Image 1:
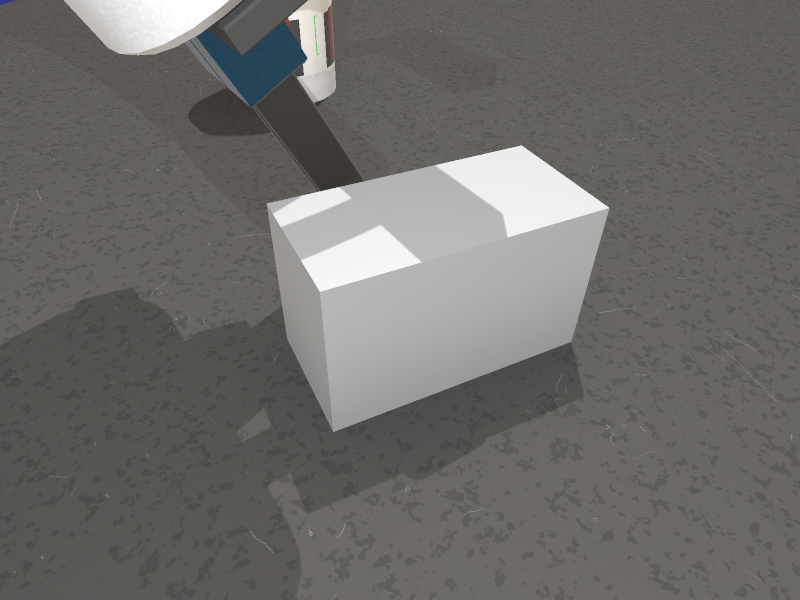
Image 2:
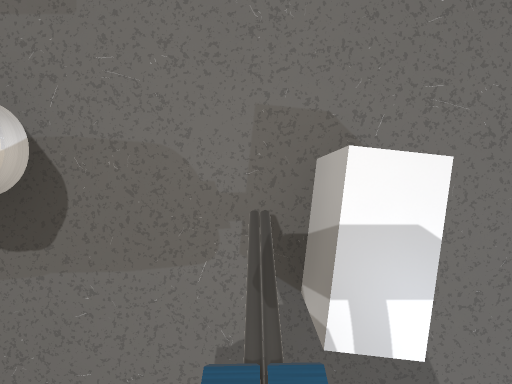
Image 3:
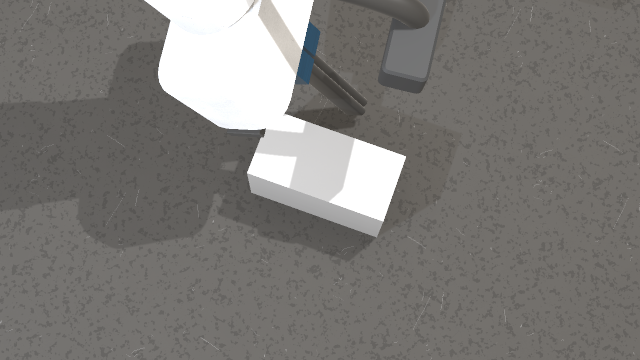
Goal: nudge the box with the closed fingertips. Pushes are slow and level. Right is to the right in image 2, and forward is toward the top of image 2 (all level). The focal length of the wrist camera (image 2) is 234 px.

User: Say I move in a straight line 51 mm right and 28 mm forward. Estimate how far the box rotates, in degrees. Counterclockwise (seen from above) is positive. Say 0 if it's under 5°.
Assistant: -14
